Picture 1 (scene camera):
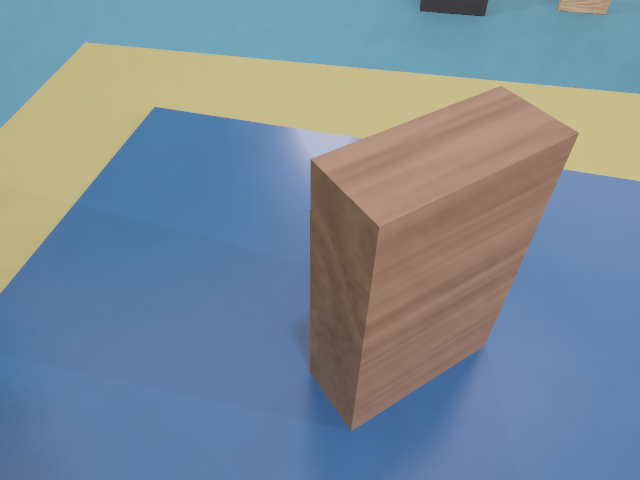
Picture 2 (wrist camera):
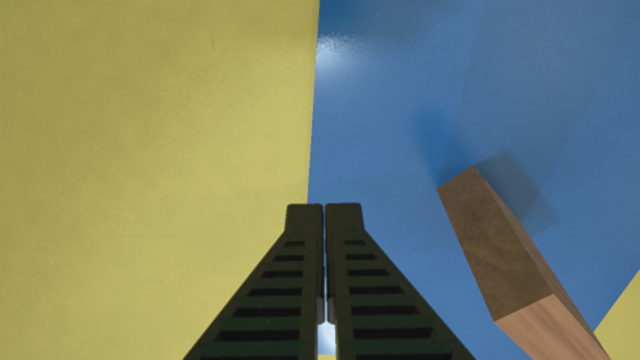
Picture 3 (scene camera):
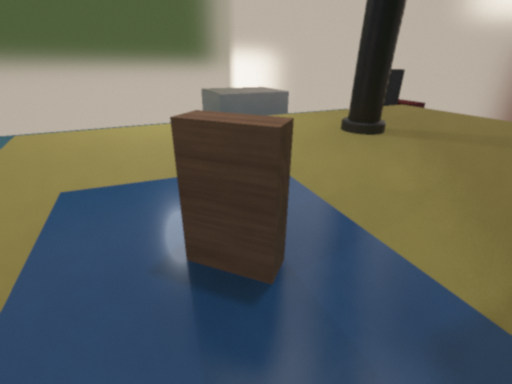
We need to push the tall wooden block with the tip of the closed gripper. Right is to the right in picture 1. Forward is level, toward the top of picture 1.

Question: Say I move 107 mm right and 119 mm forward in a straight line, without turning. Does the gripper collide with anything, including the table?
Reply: No
